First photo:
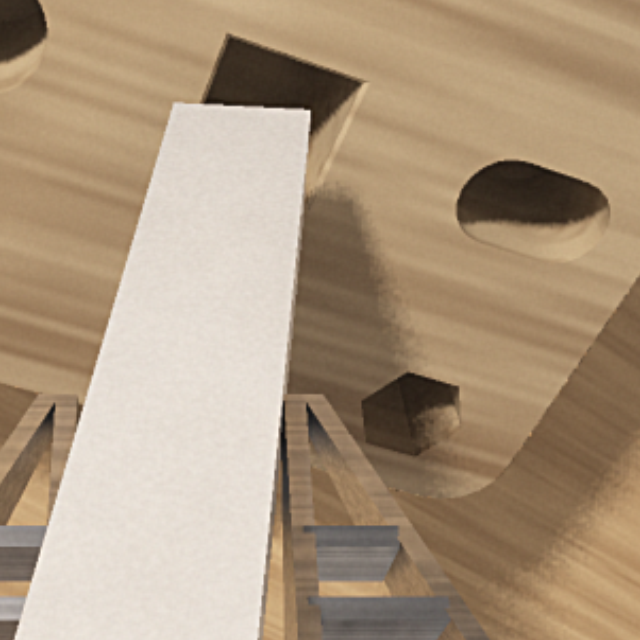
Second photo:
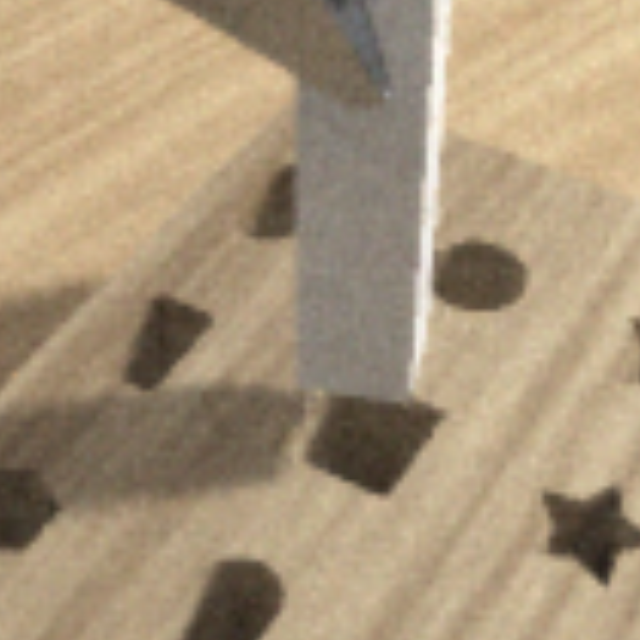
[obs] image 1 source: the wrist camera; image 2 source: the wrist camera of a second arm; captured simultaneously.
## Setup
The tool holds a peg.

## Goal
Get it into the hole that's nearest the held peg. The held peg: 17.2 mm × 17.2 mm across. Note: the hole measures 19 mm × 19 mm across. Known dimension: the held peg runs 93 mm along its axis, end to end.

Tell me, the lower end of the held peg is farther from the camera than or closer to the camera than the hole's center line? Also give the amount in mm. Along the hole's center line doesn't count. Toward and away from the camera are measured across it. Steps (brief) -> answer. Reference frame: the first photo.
The first photo: tip at (240, 165), hole at (270, 126)
The second photo: tip at (362, 364), hole at (360, 430)
Let g be the gap along the axis, d the offset away from the first photo's camera, and s the offset to the right in the first photo
s ≈ -4.4 mm
In the first photo it looks 4.4 mm out along the axis: 0.43 g + 0.9 d + 0.03 s = 4.4
In the second photo it looks 10.1 mm out along the axis: 0.66 g + 0.03 d - 0.76 s = 10.1
Solving: g = 10.2 mm, d = 0.1 mm
So: farther, 0.1 mm
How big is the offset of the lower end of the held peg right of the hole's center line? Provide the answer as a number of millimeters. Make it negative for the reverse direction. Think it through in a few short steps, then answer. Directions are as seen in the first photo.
Tip at (240, 165), hole at (270, 126)
Gap along the axis ≈ 10.2 mm
Pushed straight in, it lands at (237, 130)
Its miss has a component of 32.7 px left
Scale that way ≈ 7.38 px/mm
Offset = 32.7 / 7.38 = 4.4 mm
So: -4.4
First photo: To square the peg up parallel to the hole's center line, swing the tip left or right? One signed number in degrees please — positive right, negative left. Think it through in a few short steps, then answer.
Tip at (240, 165)
50 mm back along its center line: (197, 397)
If it were straight, that would be at (258, 400)
The difference has a component of 60.8 px left
At about 10.04 px/mm, that's 60.8 / 10.04 = 6.1 mm
Its back end leans asin(6.1 / 50) = 7° that way, so its tip points right
So: -7
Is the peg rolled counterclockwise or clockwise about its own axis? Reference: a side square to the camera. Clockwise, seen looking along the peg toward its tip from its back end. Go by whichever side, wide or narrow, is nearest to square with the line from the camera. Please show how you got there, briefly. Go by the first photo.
Across its tip, its midline runs from (182, 162) to (299, 168)
Square to the camera, that would run from (182, 155) to (298, 176)
So it's rolled about 8° counterclockwise
So: counterclockwise
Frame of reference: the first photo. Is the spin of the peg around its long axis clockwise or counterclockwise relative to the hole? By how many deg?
counterclockwise, 19°
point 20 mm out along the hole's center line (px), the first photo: (279, 197)
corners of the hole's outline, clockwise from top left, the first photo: (229, 38), (363, 85), (307, 205), (181, 165)
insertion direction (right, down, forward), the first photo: [0.00, -0.65, 0.76]
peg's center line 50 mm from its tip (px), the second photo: (373, 73)
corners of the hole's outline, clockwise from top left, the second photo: (338, 369), (443, 413), (385, 496), (276, 447)
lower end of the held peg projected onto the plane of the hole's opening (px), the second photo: (361, 409)
